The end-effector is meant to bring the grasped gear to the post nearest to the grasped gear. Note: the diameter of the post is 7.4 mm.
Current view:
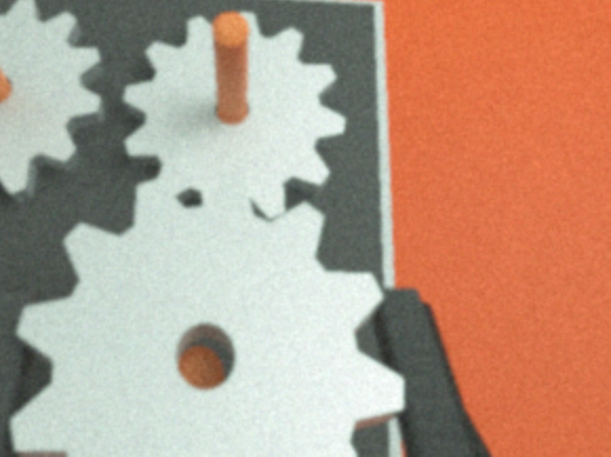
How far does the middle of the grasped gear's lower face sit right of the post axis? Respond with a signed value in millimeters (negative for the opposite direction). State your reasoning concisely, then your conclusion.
Leading end at [205, 369], post at [198, 372]
Gap along the axis ≈ 4.3 mm
Pushed straight on, it lands at [206, 372]
Its miss has a component of 8.4 px right
Scale that way ≈ 6.65 px/mm
Offset = 8.4 / 6.65 = 1.3 mm
So: 1.3
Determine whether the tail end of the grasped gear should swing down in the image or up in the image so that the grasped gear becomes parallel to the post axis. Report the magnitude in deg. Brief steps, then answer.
Leading end at [205, 369]
10 mm back along its center line: [205, 351]
If it were straight, that would be at [202, 362]
The difference has a component of 11.0 px up in the image
At about 8.45 px/mm, that's 11.0 / 8.45 = 1.3 mm
Its tail end leans asin(1.3 / 10) = 7° that way, so its leading end points down in the image
So: Down, 7 degrees
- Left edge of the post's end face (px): [182, 372]
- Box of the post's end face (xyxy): [182, 355, 214, 391]
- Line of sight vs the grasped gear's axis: 13 degrees
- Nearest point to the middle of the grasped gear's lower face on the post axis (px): [197, 369]
